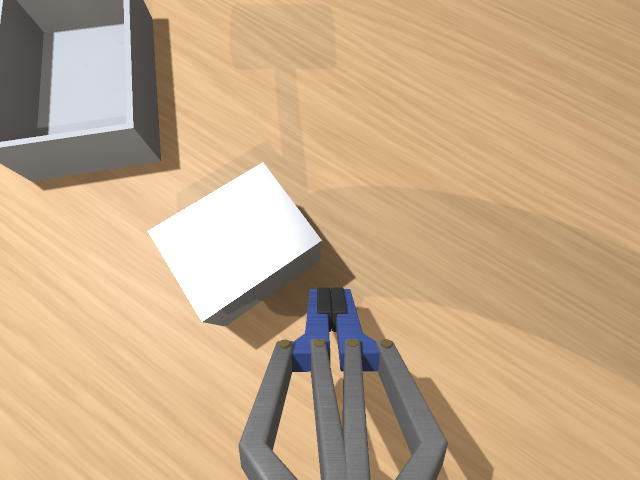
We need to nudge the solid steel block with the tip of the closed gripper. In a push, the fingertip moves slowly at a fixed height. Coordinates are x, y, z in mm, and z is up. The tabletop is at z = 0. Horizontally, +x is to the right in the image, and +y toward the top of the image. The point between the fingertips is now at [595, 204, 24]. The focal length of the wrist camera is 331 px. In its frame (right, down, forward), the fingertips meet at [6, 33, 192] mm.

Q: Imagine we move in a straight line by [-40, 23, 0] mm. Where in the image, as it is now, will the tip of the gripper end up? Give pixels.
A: [262, 257]

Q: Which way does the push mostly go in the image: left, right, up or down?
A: left

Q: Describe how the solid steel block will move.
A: It slides along with almost no turn.
